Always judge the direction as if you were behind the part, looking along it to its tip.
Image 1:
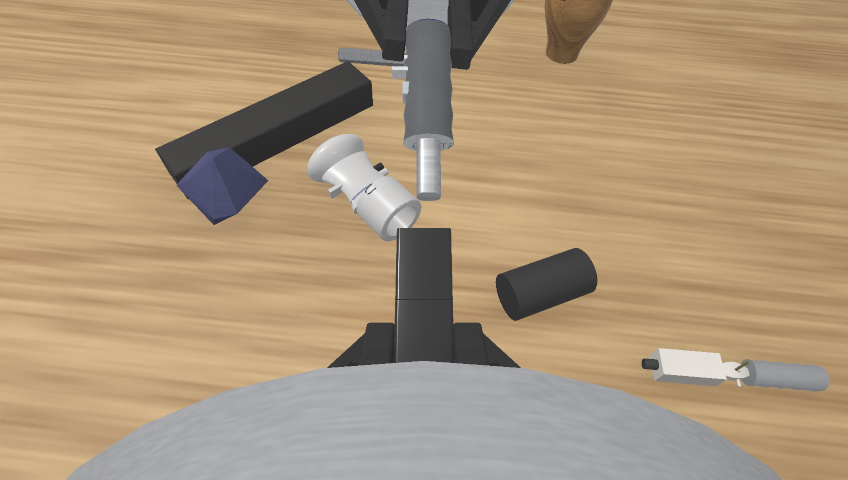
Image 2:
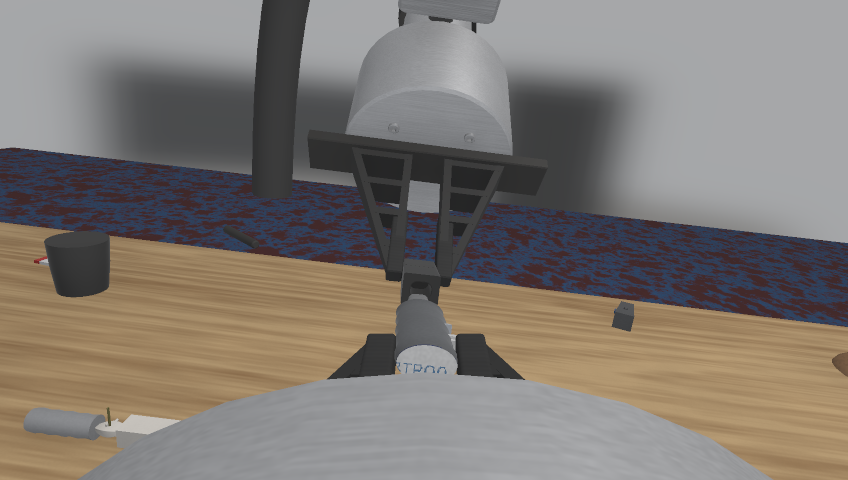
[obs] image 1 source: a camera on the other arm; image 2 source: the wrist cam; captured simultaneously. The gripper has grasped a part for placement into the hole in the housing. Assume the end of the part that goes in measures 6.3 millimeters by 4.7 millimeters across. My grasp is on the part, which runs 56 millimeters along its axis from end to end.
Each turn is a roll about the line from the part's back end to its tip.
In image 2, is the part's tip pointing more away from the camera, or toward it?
away
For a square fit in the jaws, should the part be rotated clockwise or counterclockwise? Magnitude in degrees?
counterclockwise, 7°
